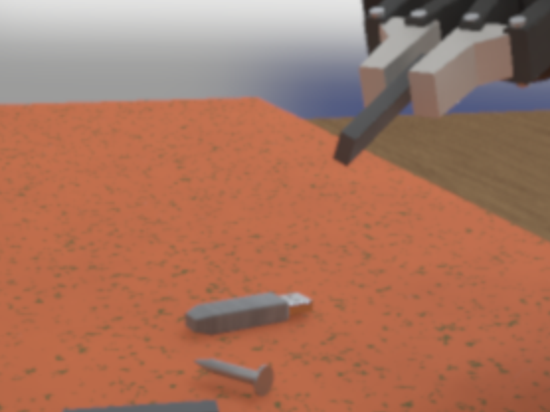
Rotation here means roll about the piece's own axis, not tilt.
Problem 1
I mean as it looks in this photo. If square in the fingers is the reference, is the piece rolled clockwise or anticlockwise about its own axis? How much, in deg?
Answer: 26 degrees clockwise

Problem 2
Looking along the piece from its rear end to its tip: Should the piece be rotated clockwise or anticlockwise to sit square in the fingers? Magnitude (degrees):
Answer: 26 degrees clockwise

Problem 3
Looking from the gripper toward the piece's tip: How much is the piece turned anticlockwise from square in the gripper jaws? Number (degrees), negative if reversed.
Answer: 26

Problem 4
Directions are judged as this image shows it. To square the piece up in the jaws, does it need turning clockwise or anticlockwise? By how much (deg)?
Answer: 26 degrees anticlockwise
